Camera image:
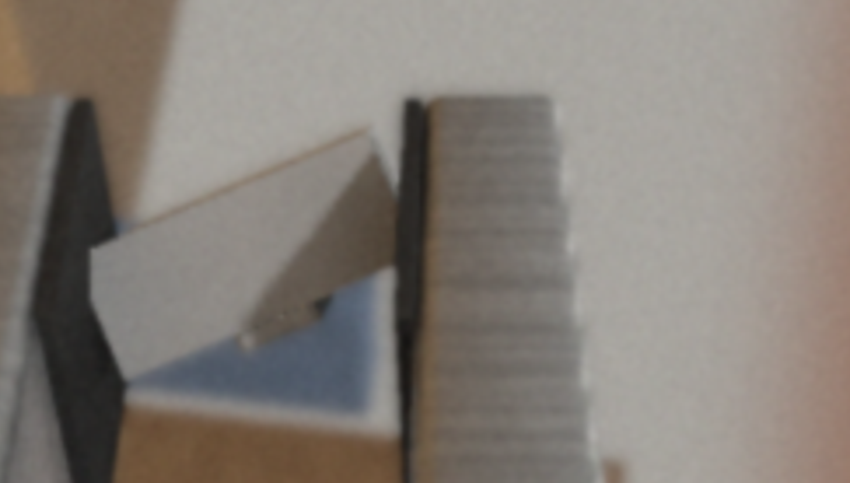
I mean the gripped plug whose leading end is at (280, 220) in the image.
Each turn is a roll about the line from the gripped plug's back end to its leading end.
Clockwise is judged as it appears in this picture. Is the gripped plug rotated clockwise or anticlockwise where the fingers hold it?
Anticlockwise

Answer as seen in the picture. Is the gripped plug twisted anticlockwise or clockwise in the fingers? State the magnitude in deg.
23° anticlockwise

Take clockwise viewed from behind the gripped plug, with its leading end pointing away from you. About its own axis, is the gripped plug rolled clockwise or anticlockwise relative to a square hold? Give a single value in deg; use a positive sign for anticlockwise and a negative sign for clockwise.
23

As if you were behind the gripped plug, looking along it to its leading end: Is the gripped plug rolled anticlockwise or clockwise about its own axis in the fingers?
Anticlockwise
